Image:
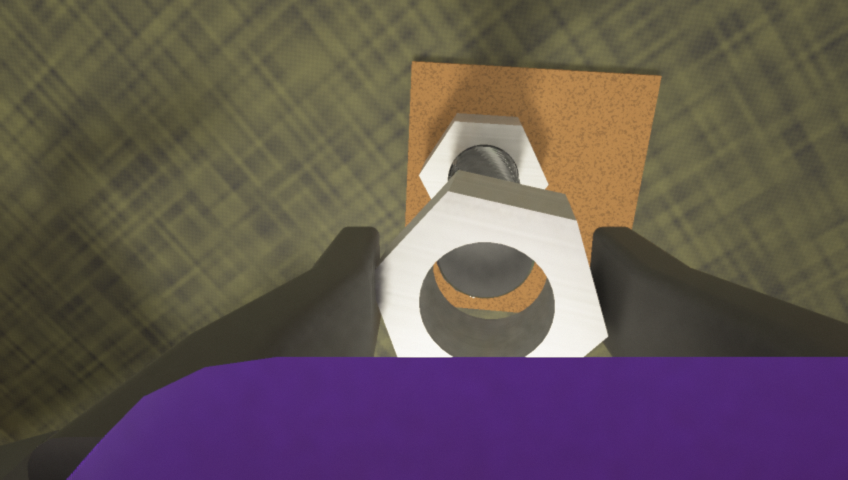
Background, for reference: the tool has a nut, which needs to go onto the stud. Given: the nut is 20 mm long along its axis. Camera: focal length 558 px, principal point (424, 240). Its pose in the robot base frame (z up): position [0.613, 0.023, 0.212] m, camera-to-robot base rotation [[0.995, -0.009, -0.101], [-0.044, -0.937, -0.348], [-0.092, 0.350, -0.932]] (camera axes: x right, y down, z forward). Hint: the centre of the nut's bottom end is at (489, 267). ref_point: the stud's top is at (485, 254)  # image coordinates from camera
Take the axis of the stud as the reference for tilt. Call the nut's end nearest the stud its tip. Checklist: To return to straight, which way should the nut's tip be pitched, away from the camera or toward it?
The tip should be pitched 3° toward the camera.

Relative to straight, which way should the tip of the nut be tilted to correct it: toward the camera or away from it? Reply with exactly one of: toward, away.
toward

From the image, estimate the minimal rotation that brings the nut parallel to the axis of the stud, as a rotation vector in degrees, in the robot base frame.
[3, 3, 0]

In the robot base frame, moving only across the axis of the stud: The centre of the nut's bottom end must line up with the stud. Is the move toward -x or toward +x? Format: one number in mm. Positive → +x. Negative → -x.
-1

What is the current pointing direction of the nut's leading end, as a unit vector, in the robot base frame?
[0.05, -0.05, -1.00]

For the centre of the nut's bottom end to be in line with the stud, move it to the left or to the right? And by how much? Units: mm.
Left, 1 mm
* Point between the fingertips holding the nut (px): (484, 275)
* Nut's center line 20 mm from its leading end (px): (485, 305)
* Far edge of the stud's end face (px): (487, 297)
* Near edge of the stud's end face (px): (483, 209)
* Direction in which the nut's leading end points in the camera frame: [0.15, -0.30, 0.94]
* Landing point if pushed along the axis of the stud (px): (489, 253)
